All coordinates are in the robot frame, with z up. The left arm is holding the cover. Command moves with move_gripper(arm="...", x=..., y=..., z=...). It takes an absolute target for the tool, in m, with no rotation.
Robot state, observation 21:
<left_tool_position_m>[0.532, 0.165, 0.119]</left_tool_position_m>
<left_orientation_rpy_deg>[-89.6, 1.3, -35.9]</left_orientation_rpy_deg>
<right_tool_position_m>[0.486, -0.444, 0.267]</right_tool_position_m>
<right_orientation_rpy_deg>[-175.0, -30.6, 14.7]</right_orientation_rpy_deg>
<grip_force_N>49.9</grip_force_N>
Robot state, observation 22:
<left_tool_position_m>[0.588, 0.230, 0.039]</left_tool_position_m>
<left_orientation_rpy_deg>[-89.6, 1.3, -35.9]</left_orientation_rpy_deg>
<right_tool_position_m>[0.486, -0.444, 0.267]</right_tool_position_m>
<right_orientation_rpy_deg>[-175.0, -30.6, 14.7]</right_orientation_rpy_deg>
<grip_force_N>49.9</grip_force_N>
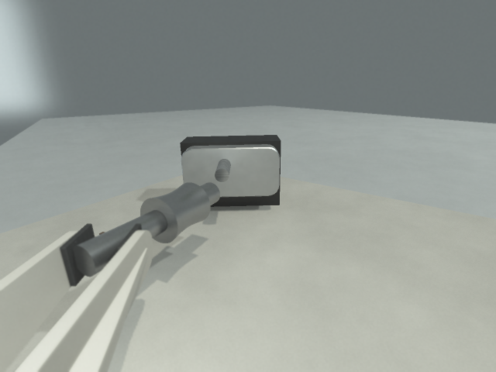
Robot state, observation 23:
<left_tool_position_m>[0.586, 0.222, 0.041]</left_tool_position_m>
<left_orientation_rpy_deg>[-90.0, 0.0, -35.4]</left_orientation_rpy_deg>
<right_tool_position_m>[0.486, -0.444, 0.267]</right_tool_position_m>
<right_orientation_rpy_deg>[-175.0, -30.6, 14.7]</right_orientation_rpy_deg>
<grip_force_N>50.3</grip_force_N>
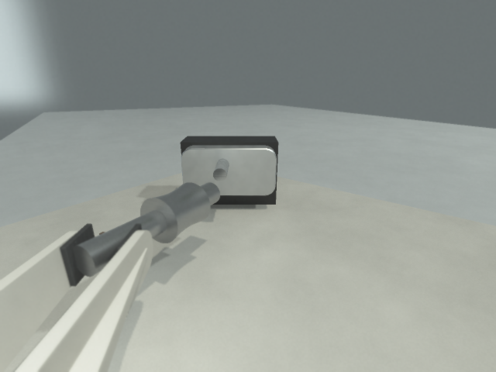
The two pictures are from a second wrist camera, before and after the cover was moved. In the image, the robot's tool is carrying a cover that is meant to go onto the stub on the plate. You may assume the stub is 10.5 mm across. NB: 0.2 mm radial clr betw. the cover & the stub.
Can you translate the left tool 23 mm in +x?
move_gripper(arm="left", x=0.609, y=0.222, z=0.041)

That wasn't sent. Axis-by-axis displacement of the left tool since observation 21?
[0.054, 0.057, -0.078]
